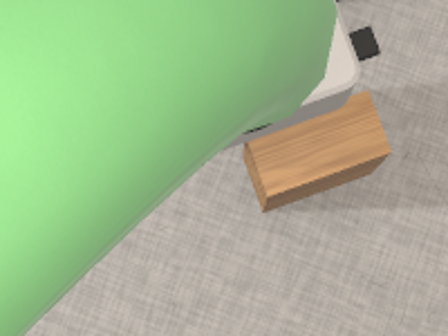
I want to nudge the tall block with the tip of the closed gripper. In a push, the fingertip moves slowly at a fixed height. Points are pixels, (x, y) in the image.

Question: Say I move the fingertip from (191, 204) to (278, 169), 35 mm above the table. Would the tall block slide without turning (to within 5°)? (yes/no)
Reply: yes
